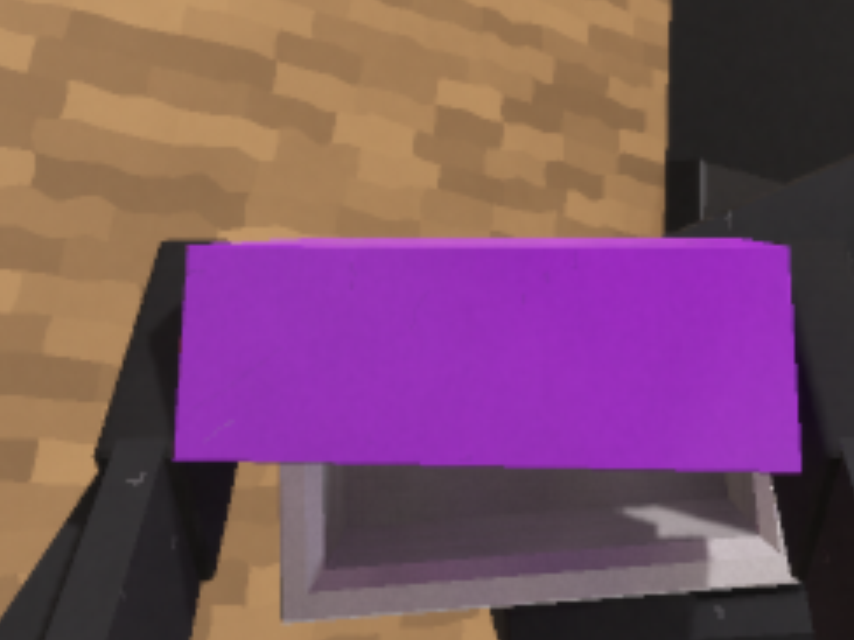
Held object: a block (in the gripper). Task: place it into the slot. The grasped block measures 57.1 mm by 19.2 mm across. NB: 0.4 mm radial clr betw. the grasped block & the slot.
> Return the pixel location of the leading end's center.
[526, 311]

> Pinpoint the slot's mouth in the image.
[537, 473]

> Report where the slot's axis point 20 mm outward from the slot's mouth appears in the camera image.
[542, 510]

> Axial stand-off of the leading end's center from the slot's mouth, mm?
Can't tell exactly when looking along the axis: about 0 to 9 mm. A side view would settle it.

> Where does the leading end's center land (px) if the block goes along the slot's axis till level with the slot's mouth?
[525, 309]

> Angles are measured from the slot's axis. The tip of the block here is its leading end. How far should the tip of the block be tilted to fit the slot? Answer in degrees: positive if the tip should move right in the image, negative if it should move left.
-6°

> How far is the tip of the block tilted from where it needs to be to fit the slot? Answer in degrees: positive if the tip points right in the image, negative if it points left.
+6°

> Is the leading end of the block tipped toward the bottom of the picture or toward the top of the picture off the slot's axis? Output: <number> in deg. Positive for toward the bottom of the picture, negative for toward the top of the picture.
0

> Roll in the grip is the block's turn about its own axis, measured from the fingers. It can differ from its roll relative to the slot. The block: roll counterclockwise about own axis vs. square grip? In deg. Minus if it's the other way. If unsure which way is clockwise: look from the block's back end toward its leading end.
0

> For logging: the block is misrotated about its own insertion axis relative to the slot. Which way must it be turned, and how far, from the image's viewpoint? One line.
counterclockwise 4 degrees

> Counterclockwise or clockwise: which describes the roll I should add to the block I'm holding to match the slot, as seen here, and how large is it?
Counterclockwise, 4°.

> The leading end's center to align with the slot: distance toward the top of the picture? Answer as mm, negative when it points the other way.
-20.8
